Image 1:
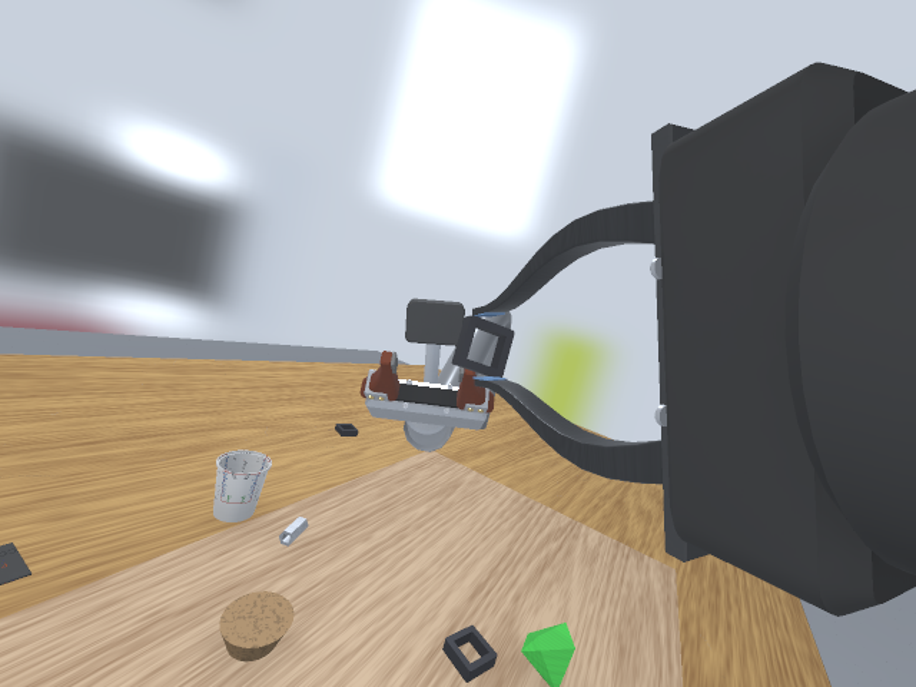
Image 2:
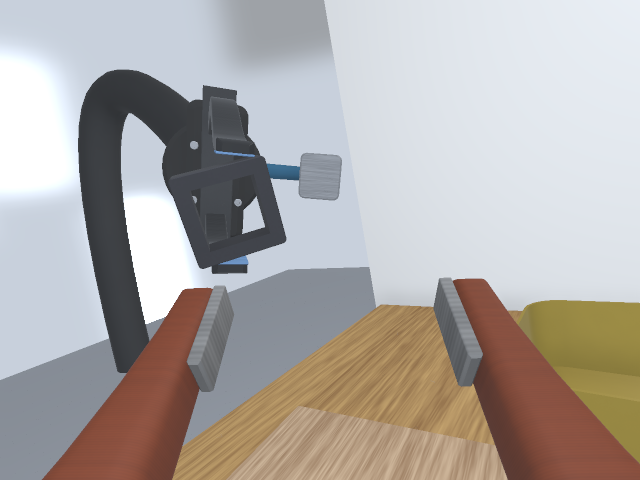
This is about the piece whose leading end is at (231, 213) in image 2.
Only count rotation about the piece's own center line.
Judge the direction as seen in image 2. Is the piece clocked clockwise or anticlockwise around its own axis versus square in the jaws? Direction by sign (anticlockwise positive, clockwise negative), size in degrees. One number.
+19
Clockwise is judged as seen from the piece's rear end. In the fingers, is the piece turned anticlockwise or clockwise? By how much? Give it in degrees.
Clockwise, 19°
